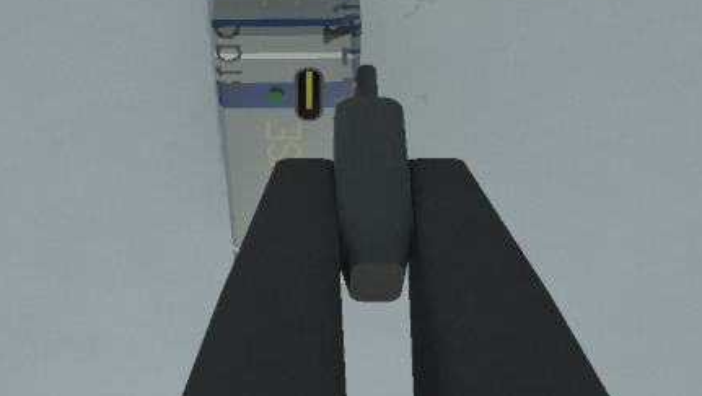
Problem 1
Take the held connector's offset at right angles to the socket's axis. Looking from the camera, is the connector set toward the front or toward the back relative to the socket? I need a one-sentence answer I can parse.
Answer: It is set toward the front.
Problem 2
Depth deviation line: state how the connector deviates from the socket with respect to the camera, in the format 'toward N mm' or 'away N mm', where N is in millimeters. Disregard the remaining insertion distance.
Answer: toward 2.3 mm
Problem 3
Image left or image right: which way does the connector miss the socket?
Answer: Image right
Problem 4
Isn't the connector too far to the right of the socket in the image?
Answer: Yes
